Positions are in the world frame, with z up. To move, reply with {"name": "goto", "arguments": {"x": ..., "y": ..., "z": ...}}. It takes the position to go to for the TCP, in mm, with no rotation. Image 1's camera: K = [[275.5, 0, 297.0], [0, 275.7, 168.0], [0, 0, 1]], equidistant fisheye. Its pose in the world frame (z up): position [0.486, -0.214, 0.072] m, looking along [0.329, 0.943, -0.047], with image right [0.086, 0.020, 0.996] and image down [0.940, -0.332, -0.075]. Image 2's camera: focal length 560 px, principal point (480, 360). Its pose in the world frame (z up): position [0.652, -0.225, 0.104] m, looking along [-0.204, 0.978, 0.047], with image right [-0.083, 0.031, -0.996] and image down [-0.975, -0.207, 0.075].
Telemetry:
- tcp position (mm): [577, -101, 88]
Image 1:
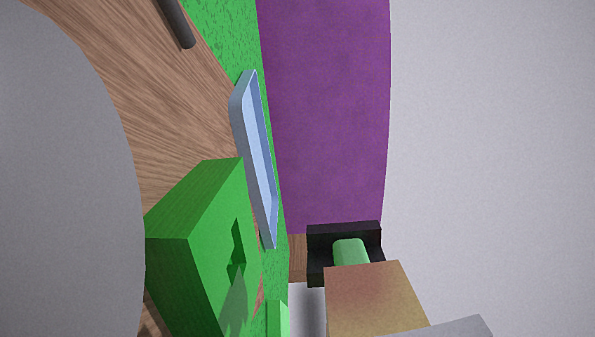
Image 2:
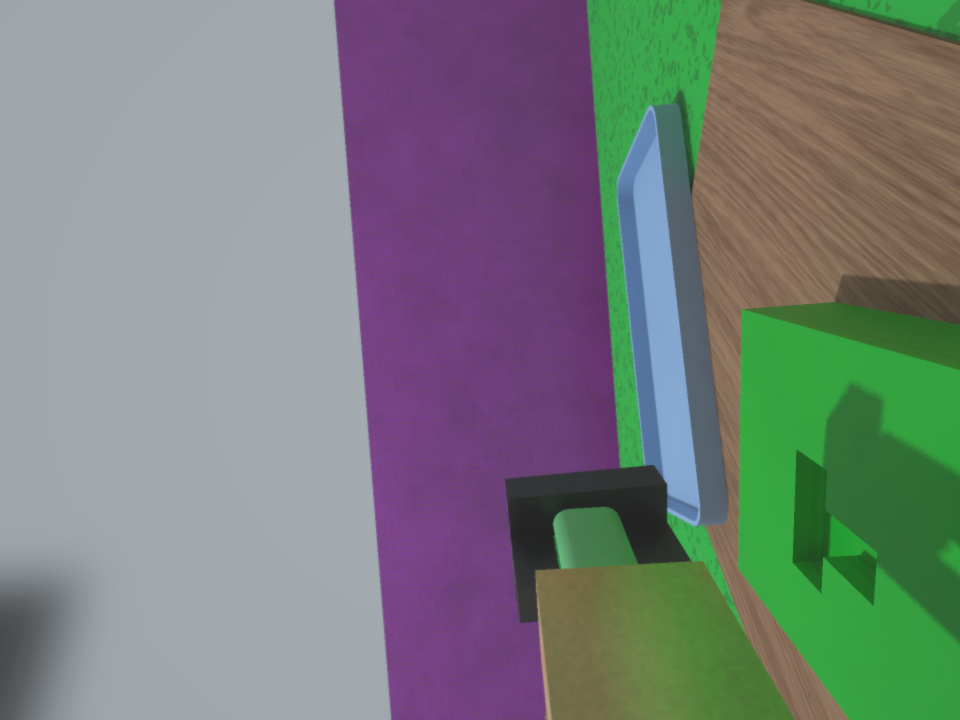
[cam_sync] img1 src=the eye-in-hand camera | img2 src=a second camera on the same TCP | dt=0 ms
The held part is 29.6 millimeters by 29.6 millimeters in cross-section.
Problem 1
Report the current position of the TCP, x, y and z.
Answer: [577, -101, 88]
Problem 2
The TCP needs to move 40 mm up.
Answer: {"name": "goto", "arguments": {"x": 577, "y": -101, "z": 128}}
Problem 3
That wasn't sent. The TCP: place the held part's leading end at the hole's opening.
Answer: {"name": "goto", "arguments": {"x": 575, "y": -97, "z": 49}}
